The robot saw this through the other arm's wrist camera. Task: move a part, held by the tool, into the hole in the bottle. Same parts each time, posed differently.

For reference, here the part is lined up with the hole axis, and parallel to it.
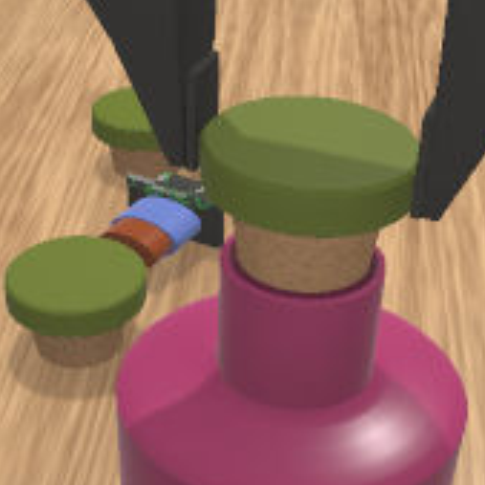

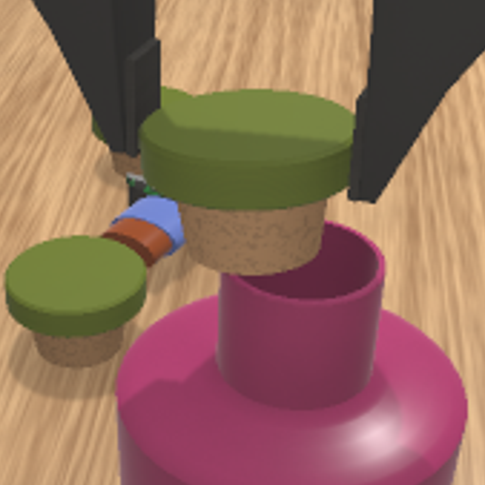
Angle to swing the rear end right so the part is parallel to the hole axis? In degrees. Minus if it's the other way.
+4
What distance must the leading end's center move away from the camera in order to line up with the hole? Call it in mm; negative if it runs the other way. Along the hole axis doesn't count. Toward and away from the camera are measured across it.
-0.5
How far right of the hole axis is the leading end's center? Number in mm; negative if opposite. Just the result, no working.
-11.3
